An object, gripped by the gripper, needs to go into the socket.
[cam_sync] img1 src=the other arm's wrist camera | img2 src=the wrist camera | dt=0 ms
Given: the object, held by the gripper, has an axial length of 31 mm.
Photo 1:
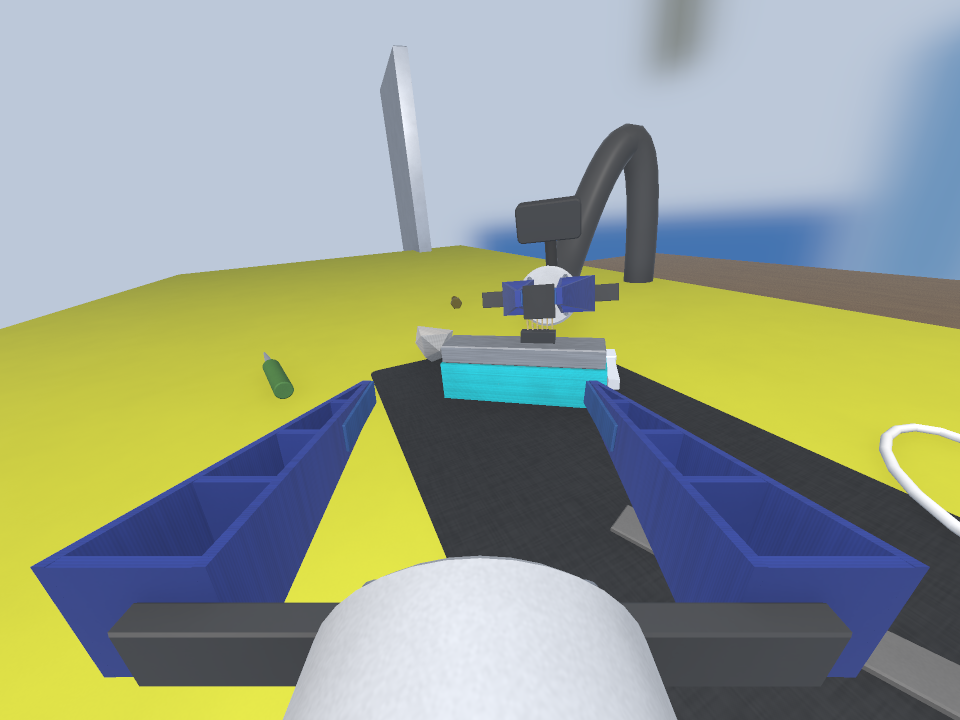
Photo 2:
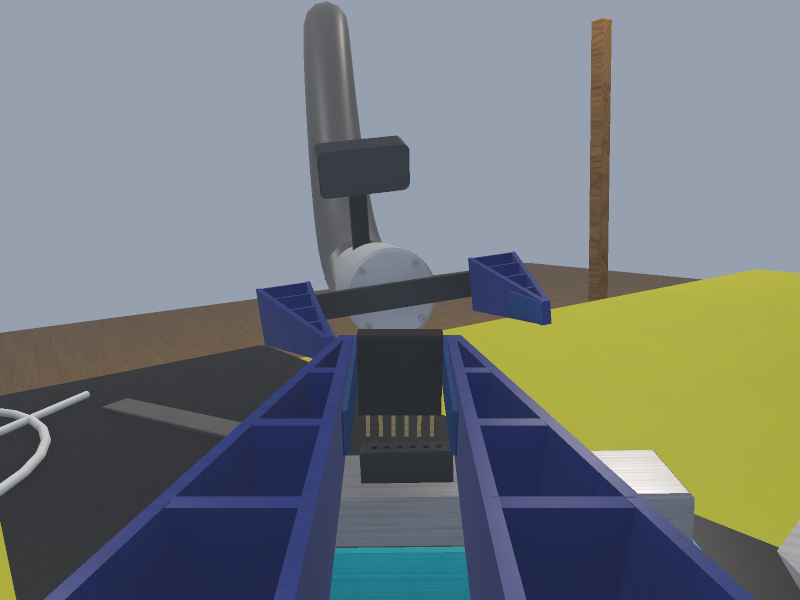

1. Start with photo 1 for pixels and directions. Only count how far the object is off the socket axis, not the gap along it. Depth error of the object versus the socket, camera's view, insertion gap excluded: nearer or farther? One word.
nearer

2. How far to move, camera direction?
3.6 mm away from the camera.

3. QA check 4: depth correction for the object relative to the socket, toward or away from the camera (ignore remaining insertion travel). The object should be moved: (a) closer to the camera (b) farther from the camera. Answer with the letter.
b

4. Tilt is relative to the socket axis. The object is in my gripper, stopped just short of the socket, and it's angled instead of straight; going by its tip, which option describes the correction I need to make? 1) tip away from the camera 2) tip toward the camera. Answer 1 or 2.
1

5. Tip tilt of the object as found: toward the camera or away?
As found, the tip is tilted 12.5° toward the camera.

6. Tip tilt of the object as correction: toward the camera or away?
As correction, the tip should be tilted 12.5° away from the camera.

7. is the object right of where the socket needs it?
yes
